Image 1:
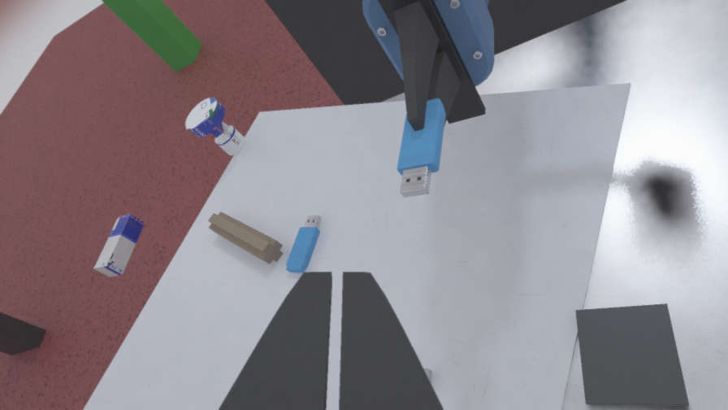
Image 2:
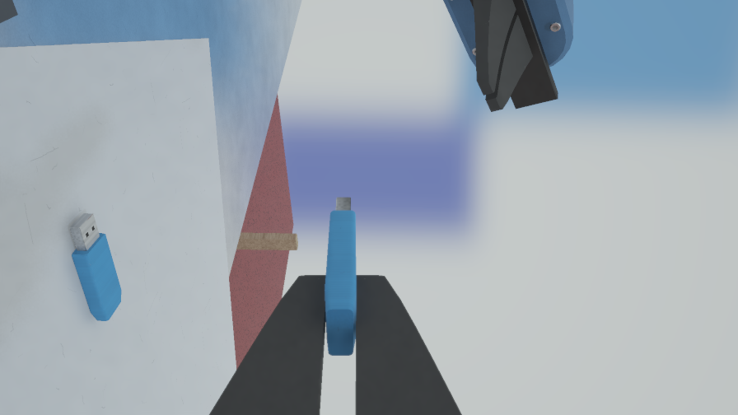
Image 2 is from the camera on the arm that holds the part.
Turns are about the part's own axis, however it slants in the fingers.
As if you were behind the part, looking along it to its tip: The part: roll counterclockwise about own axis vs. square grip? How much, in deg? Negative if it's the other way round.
-0.1
